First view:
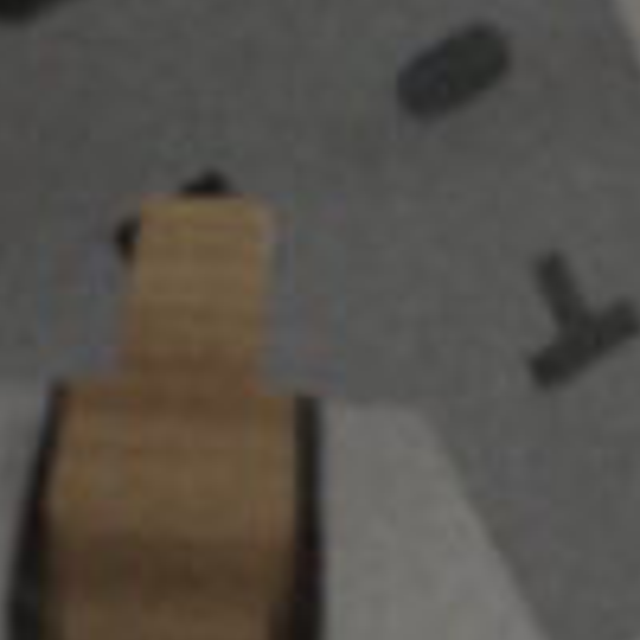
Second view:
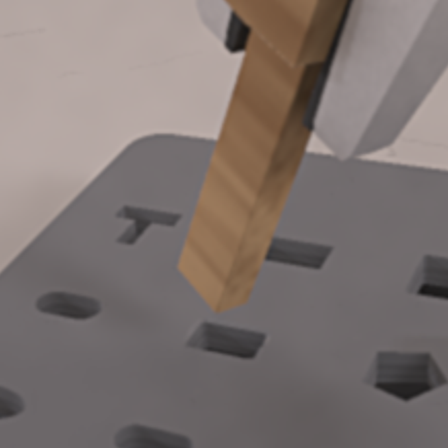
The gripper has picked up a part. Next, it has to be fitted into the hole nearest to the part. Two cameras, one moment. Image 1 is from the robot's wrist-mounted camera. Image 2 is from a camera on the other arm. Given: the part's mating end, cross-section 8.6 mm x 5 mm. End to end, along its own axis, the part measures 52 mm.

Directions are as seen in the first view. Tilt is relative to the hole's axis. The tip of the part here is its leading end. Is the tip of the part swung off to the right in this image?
Yes.
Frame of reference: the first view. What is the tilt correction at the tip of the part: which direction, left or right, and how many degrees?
Left, 19°
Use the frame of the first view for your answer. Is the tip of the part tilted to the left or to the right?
The tip is tilted to the right.
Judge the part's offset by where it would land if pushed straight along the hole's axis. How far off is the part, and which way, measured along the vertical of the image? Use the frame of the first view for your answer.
2.7 mm toward the top
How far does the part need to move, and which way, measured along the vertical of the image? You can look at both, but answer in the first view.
2.7 mm toward the bottom
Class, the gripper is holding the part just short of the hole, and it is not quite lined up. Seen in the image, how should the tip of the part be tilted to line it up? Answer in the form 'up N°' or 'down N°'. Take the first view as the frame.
down 7°
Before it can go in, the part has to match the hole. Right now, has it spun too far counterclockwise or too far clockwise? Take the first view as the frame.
clockwise
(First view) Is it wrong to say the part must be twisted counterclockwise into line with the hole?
No
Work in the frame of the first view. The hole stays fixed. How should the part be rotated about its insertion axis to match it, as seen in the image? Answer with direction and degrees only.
counterclockwise 30 degrees
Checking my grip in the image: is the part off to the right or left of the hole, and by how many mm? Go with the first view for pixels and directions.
Left, 1.4 mm
